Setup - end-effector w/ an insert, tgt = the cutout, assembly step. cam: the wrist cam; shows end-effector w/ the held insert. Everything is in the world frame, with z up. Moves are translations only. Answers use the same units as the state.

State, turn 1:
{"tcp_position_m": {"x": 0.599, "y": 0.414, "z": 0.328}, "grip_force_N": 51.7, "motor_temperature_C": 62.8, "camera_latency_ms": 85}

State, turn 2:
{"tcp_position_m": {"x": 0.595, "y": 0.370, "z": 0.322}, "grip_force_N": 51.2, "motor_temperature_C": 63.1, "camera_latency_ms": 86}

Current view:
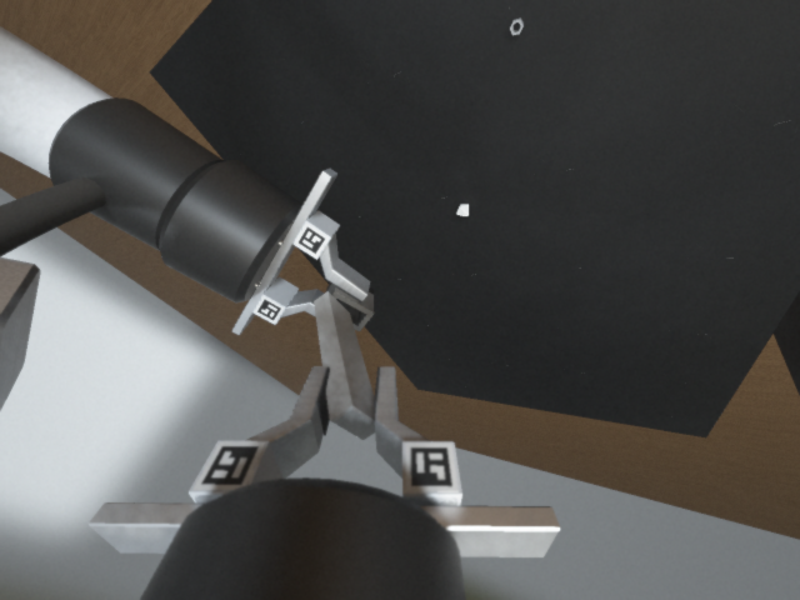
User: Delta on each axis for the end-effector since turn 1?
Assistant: {"x": -0.004, "y": -0.044, "z": -0.006}
